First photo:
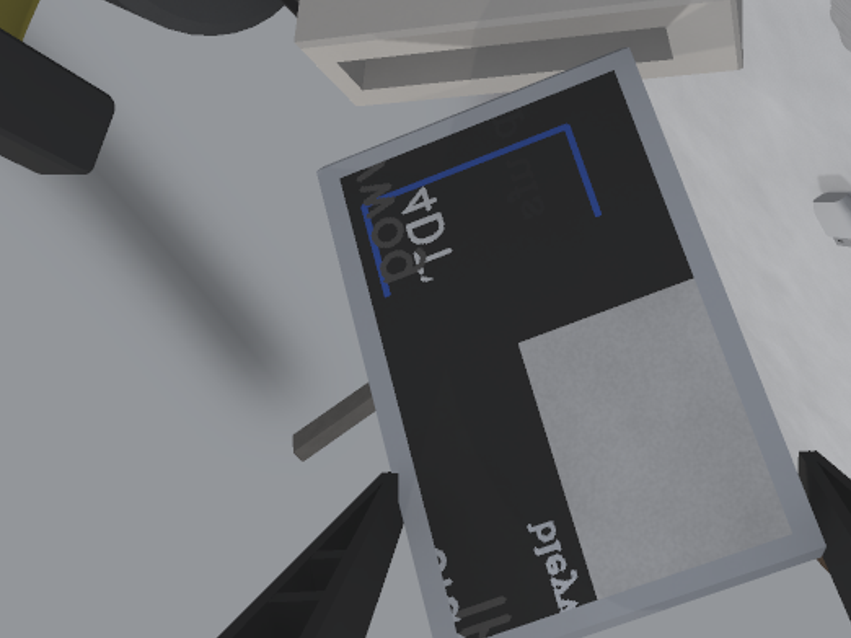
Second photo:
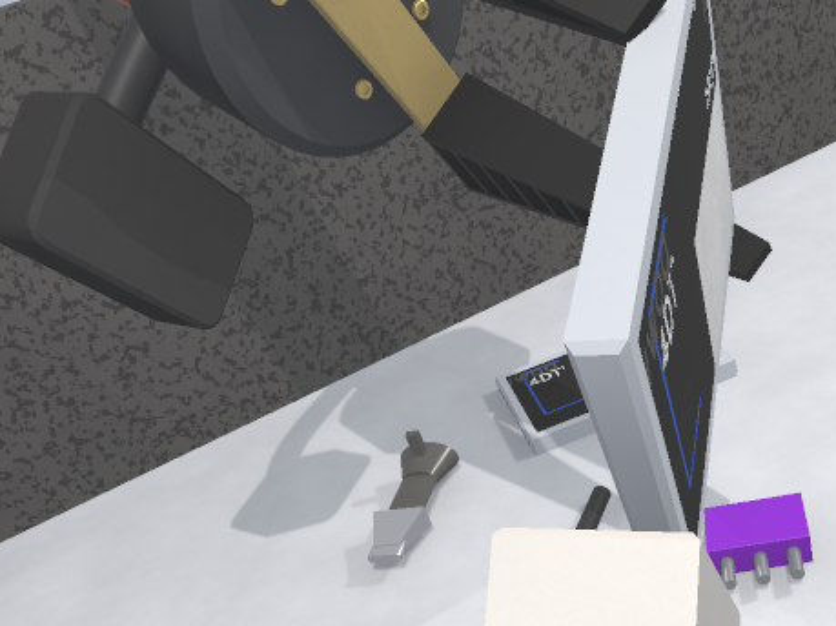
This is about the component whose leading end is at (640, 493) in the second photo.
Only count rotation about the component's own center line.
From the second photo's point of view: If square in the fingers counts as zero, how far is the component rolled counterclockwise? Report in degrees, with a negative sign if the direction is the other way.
-9
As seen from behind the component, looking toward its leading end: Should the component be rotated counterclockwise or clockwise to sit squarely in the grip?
clockwise
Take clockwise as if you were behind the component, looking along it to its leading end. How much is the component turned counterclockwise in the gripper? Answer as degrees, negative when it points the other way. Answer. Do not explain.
9
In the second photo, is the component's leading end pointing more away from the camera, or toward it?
toward
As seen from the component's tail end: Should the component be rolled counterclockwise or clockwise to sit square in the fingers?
clockwise
